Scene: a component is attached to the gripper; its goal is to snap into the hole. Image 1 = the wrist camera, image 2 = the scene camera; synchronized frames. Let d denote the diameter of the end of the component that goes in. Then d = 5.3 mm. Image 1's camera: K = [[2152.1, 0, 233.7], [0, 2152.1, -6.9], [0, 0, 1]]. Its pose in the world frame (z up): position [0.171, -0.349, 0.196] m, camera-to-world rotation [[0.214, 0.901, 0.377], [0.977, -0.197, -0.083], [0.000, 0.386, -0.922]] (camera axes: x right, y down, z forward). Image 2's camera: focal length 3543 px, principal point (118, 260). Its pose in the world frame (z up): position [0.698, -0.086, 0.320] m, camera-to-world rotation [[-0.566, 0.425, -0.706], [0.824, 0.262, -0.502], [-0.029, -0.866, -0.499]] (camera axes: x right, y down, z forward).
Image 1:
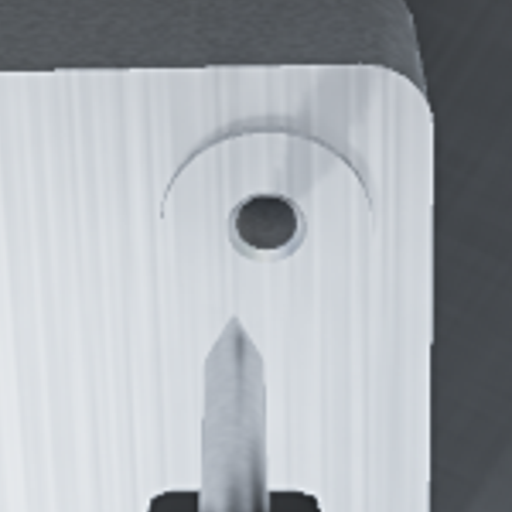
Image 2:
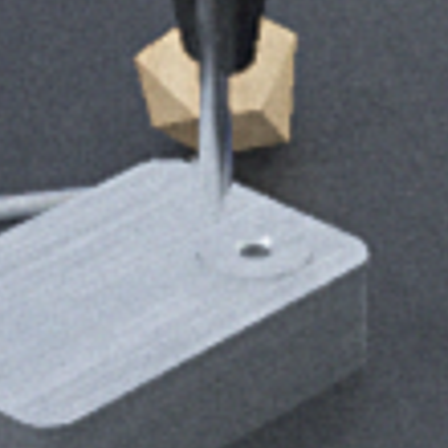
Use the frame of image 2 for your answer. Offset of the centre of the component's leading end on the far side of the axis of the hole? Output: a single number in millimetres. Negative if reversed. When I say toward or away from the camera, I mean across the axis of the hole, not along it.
-2.1
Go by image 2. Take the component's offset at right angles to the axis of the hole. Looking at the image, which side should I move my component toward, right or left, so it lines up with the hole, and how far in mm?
Right, 6.3 mm
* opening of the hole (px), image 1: (266, 227)
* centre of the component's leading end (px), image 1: (234, 319)
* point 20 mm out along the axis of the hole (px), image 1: (270, 346)
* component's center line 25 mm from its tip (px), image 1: (234, 487)
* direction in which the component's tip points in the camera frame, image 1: [0.00, -0.39, 0.92]
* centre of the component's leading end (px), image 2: (217, 224)
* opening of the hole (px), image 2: (255, 248)
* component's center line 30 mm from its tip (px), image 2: (214, 63)
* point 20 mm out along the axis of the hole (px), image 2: (254, 142)
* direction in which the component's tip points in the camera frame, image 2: [0.03, 0.87, 0.50]
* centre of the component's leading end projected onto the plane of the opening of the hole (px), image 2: (217, 254)
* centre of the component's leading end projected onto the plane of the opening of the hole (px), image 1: (234, 285)
